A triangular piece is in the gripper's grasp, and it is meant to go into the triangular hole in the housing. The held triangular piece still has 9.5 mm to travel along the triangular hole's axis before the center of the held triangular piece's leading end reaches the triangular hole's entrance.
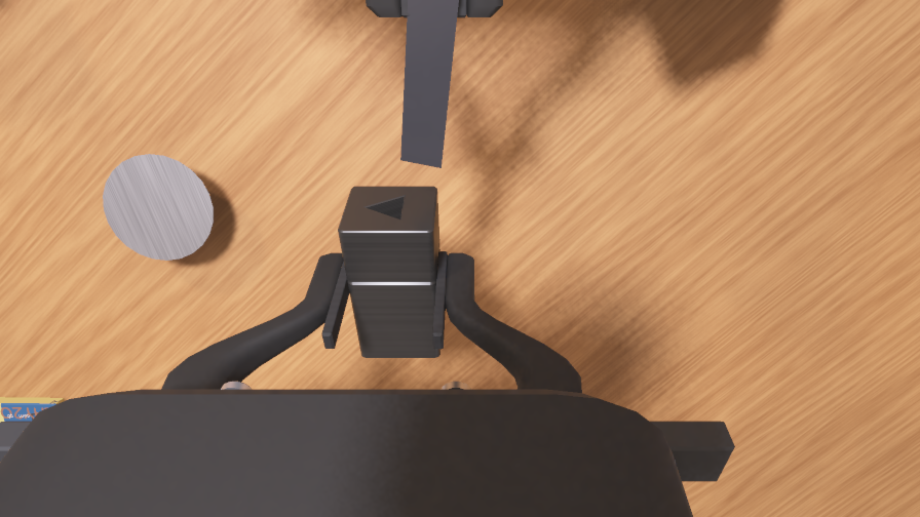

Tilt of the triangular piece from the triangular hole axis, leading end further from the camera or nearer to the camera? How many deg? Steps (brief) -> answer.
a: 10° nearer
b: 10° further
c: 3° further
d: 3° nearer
If it were straight, the triangular piece would be seen about 62° from end-on
It's seen about 59° from end-on
Its rear end leans 62 - 59 = 3° nearer to the camera, so its leading end points further from the camera
=> c

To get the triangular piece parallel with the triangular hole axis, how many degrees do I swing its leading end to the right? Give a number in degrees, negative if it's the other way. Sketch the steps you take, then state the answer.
Leading end at (423, 158)
30 mm back along its center line: (433, 28)
If it were straight, that would be at (415, 25)
The difference has a component of 17.5 px to the right
At about 4.98 px/mm, that's 17.5 / 4.98 = 3.5 mm
Its rear end leans asin(3.5 / 30) = 7° that way, so its leading end points to the left
=> 7

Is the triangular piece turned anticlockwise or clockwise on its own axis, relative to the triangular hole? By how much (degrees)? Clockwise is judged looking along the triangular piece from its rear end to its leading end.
21° anticlockwise

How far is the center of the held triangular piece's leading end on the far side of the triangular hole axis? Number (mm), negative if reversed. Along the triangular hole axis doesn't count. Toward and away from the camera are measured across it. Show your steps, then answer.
Leading end at (423, 158), triangular hole at (390, 206)
Gap along the axis ≈ 9.5 mm
Pushed straight in, it lands at (425, 192)
Its miss has a component of 11.7 px further from the camera
Scale that way ≈ 2.21 px/mm
Offset = 11.7 / 2.21 = 5.3 mm
=> 5.3
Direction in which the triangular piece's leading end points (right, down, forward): [-0.12, 0.74, 0.66]
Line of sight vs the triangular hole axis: 57°
